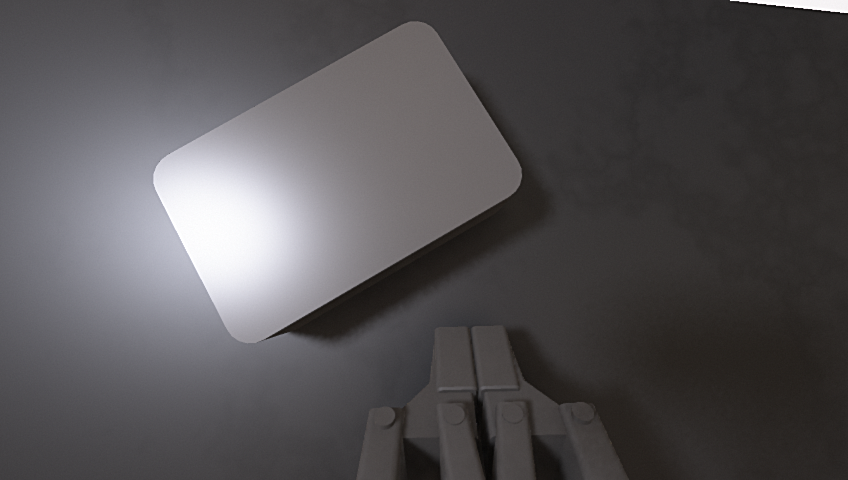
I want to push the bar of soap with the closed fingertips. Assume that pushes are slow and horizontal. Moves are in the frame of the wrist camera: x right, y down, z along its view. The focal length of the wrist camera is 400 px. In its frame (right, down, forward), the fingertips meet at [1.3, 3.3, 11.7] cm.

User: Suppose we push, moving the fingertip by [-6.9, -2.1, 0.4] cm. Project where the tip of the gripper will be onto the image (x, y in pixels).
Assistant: [237, 280]

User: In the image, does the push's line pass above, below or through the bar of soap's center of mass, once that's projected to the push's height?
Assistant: Below it

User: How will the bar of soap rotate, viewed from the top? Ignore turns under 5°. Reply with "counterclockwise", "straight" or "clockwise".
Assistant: clockwise

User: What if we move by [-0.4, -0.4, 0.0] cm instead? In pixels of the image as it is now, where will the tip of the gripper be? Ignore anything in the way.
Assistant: [455, 339]
